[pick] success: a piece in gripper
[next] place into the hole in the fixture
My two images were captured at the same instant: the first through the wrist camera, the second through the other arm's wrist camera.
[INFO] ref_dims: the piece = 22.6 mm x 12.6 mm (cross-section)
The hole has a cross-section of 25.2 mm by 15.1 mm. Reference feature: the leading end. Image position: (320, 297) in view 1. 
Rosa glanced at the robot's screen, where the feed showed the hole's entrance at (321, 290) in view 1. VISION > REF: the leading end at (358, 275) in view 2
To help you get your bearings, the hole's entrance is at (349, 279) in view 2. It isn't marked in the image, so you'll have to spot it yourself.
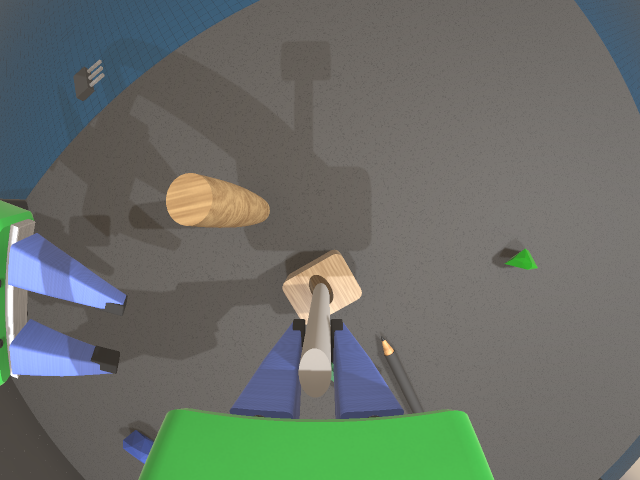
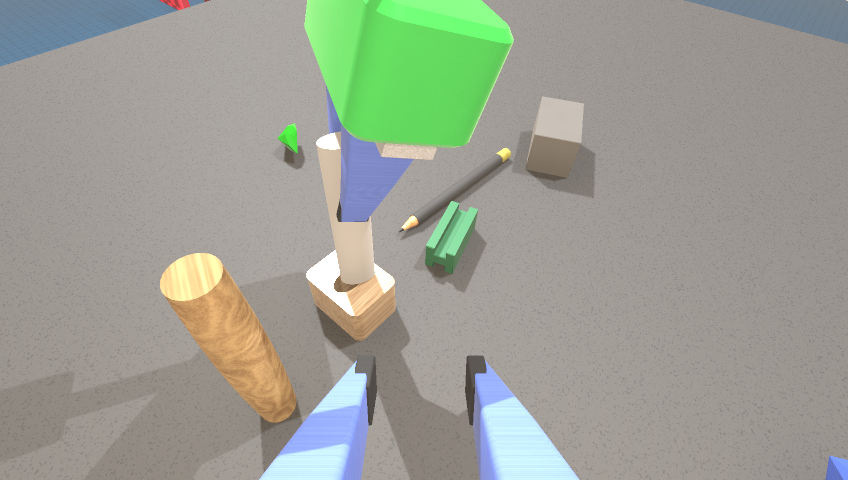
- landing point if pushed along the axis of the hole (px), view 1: (320, 297)
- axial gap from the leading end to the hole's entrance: 1.6 mm
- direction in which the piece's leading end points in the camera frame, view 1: [0.02, -0.08, 1.00]
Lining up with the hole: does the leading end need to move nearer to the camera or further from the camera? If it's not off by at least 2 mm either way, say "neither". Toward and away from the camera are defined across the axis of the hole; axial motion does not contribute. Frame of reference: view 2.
neither
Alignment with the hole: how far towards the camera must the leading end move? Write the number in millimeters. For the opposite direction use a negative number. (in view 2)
0.4
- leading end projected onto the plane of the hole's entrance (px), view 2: (358, 277)
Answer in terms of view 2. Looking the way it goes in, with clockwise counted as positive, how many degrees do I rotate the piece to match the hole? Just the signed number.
-30
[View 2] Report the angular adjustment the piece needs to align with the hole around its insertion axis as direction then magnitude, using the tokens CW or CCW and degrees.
CCW 30
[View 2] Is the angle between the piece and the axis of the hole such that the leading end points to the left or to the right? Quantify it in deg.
1° left
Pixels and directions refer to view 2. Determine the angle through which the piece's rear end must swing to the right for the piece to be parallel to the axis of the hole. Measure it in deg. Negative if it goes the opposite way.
-1
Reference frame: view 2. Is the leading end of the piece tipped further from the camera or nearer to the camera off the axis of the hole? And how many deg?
1° further
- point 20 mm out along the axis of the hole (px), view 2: (346, 260)
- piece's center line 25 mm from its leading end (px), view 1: (320, 308)
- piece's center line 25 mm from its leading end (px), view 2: (355, 252)
